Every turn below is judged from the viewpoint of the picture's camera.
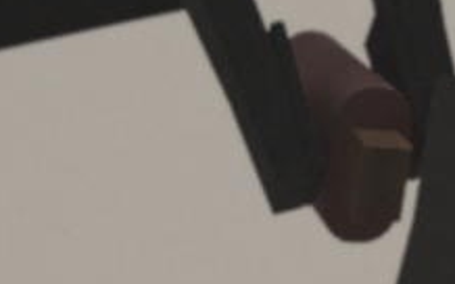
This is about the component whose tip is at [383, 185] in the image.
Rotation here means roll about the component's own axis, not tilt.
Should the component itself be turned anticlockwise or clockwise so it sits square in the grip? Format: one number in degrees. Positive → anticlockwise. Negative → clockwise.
16
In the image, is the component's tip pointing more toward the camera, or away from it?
toward
